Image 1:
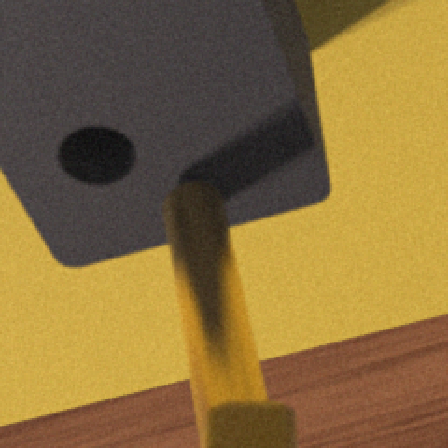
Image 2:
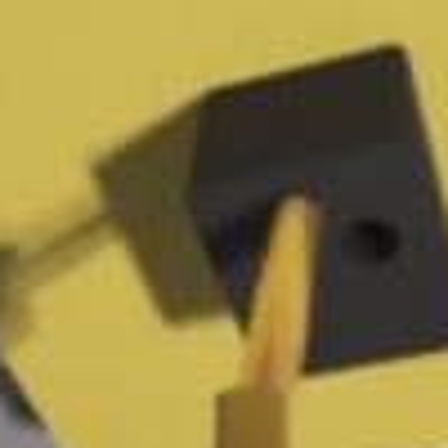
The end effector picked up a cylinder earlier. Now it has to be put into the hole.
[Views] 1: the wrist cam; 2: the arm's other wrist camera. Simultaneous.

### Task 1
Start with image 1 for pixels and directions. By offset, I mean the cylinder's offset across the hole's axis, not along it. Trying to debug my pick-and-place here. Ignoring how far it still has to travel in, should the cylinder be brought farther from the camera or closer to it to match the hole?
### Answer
Closer
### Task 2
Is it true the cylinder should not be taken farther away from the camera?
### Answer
Yes
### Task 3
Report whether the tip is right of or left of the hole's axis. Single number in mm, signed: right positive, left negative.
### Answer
10.6
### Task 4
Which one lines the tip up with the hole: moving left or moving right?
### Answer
left
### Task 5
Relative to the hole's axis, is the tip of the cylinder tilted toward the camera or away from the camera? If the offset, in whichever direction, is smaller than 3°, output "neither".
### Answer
away
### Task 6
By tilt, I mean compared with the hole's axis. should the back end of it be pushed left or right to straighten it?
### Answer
left
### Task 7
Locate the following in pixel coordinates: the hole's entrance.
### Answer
(97, 156)
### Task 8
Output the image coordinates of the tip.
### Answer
(192, 203)
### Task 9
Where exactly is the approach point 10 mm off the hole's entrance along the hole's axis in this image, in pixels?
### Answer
(93, 219)
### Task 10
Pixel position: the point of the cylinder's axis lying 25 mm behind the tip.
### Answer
(223, 364)
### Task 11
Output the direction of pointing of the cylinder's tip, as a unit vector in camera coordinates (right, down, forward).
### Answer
[-0.17, -0.59, 0.79]
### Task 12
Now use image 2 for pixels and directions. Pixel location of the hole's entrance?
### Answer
(369, 242)
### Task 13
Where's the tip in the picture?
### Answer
(298, 214)
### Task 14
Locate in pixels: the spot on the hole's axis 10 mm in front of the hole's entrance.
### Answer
(372, 289)
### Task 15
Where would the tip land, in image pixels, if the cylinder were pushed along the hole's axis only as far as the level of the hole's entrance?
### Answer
(298, 206)
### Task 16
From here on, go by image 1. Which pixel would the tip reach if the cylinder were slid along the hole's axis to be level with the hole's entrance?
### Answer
(192, 192)
